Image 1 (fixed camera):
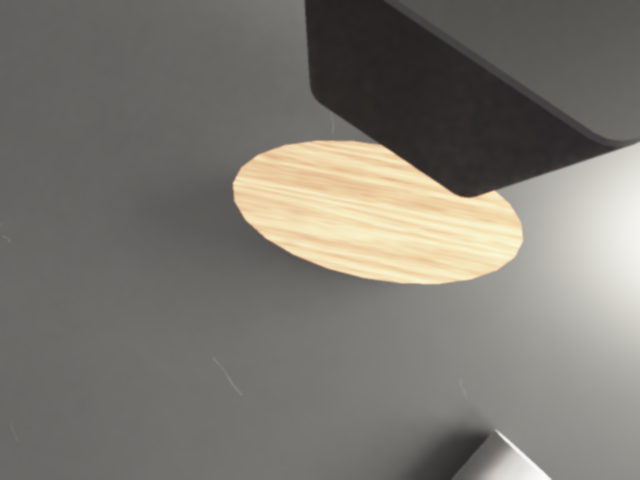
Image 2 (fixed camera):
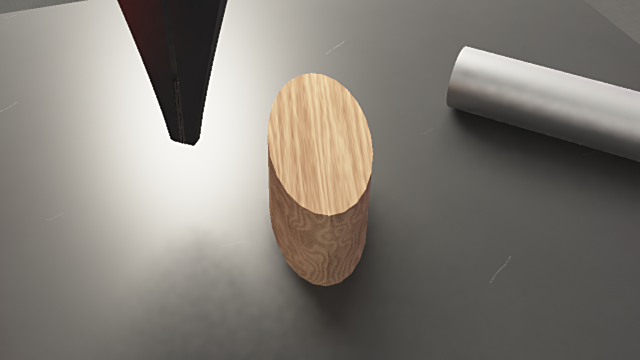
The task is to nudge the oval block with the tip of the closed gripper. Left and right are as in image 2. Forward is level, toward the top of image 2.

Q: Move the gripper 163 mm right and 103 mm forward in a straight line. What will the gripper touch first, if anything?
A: The oval block
